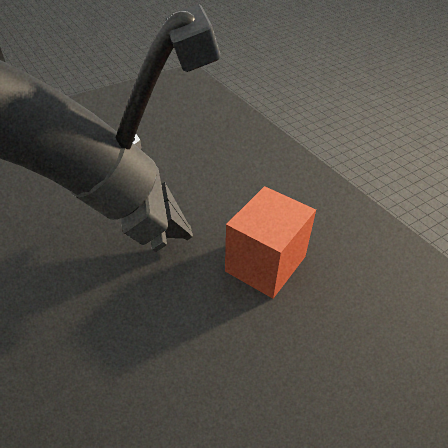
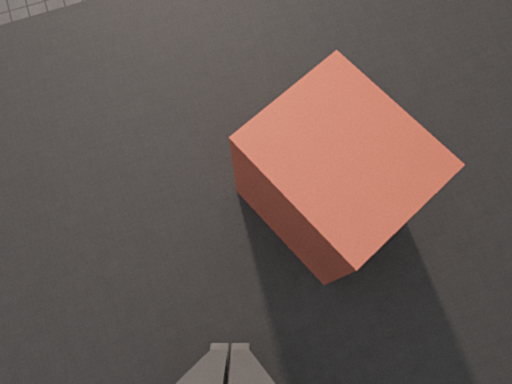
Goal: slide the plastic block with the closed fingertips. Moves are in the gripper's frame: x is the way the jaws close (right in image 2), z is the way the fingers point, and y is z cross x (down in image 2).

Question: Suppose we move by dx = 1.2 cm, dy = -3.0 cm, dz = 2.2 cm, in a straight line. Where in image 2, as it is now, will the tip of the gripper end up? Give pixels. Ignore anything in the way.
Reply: (260, 262)

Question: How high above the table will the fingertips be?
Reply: 1.6 cm

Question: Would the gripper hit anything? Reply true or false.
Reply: false
